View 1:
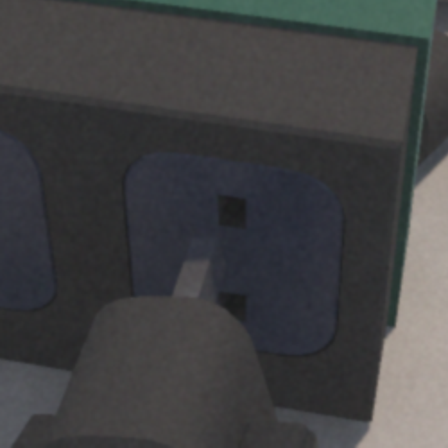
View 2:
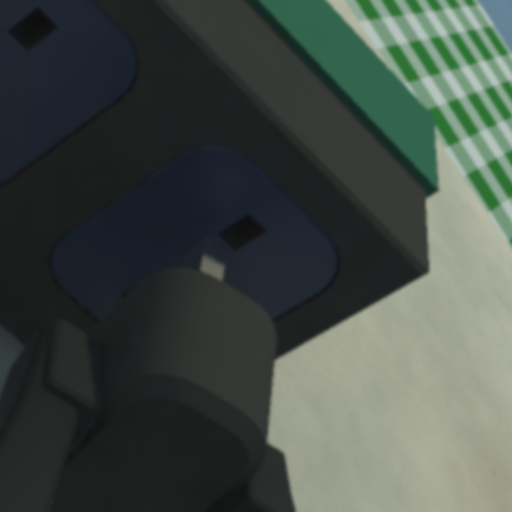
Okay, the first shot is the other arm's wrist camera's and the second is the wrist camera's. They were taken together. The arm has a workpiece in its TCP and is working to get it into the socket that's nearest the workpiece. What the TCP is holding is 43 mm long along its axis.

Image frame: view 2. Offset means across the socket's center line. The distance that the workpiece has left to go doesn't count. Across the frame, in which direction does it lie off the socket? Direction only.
left
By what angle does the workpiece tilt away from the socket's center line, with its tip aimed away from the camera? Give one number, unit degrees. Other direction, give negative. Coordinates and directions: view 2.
0.0
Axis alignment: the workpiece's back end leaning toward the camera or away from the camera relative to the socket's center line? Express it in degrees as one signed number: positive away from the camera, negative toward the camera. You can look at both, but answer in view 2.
0.0
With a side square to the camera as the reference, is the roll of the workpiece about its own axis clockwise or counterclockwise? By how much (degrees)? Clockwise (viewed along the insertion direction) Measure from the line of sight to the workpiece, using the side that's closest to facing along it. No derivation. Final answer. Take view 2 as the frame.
Clockwise, 25.3°
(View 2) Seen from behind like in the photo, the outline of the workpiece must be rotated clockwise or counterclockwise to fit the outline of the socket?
clockwise
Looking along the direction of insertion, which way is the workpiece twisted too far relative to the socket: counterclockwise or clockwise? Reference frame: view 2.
counterclockwise
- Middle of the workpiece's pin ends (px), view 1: x=227, y=298
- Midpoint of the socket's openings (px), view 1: x=232, y=261
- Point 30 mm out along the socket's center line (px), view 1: x=183, y=422
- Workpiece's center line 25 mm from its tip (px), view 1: x=186, y=434
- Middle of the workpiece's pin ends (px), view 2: x=167, y=292
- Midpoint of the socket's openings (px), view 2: x=191, y=264
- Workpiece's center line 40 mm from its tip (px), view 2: x=129, y=480
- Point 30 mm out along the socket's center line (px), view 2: x=167, y=395
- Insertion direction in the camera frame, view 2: [0.15, -0.52, 0.84]
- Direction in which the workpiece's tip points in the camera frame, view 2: [0.15, -0.52, 0.84]
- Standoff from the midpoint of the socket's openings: 3.7 mm
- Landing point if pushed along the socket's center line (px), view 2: x=170, y=277
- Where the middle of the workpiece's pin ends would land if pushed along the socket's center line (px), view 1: x=232, y=280
